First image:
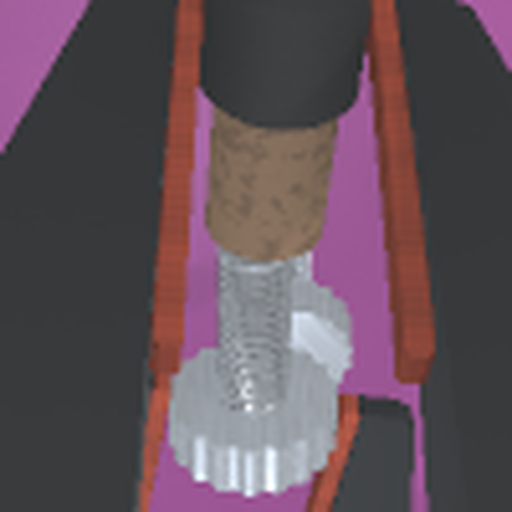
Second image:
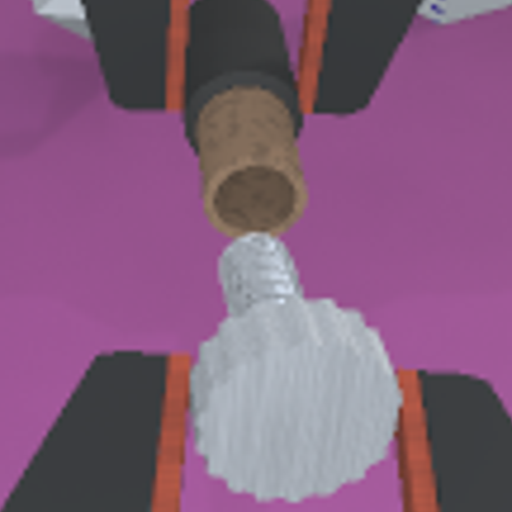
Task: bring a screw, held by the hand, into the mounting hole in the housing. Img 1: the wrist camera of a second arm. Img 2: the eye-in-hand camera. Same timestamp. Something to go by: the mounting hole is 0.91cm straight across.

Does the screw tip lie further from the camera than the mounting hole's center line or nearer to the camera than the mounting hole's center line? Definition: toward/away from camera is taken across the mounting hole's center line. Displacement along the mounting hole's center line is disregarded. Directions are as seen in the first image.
Further
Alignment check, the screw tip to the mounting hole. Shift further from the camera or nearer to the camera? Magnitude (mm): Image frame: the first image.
3.8 mm nearer
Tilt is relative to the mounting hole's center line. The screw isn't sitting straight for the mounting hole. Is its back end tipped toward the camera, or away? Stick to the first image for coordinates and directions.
Toward
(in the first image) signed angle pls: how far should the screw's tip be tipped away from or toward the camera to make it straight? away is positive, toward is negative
-5°
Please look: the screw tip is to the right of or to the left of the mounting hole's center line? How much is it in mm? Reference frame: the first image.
0.6 mm left
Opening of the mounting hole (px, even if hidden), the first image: [264, 222]
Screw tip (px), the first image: [255, 246]
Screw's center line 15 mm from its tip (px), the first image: [253, 357]
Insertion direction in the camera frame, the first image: [0.05, -0.85, -0.52]
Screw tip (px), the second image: [254, 262]
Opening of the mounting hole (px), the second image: [255, 199]
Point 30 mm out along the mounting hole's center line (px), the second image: [283, 391]
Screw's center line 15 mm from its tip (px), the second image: [278, 346]
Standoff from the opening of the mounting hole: 6.3 mm
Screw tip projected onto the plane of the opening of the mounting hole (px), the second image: [249, 228]
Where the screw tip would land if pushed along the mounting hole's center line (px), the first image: [260, 197]
